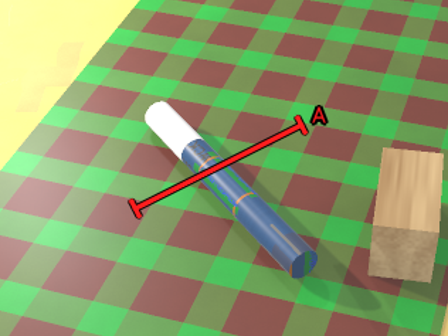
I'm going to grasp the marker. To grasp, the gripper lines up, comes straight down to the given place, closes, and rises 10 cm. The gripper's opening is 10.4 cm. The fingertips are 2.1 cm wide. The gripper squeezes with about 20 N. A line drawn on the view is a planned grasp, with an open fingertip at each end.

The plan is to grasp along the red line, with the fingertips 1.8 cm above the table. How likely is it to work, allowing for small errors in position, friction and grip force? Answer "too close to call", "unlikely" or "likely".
unlikely
